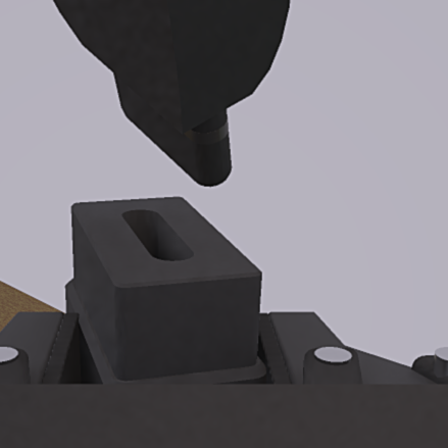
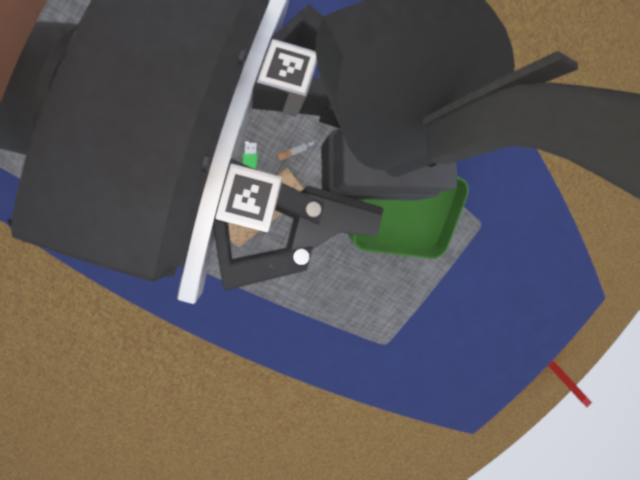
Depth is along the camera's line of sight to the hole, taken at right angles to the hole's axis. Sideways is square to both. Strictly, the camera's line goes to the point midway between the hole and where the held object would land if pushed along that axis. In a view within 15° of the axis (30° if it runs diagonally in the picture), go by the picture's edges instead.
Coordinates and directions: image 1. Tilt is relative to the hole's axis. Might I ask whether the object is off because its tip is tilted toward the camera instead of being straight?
No

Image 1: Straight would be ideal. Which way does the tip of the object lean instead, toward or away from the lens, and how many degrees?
Away from the lens, 31°

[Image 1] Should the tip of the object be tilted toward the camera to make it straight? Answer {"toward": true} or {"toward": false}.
{"toward": true}

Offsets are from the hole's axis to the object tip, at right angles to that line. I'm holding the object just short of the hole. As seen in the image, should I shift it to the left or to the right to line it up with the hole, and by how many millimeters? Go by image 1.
To the left, 3 mm

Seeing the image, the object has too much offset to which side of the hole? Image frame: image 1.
The right

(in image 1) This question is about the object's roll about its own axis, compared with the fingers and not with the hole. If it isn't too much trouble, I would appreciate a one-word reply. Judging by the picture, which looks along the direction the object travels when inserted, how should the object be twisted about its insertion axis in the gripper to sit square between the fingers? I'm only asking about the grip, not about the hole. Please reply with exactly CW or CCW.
CW

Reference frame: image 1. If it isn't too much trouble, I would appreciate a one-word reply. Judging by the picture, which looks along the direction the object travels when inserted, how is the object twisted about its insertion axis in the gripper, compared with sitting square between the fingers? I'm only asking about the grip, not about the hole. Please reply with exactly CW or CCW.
CCW

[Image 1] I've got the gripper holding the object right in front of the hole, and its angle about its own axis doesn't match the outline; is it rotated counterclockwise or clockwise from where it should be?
It's rotated 17° counterclockwise from where it should be.

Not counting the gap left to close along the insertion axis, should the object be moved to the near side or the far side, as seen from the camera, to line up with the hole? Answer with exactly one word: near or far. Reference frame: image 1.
near

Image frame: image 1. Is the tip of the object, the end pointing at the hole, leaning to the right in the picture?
Yes

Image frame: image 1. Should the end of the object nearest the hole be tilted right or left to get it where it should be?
left

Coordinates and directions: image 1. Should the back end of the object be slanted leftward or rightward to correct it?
It should be slanted rightward.
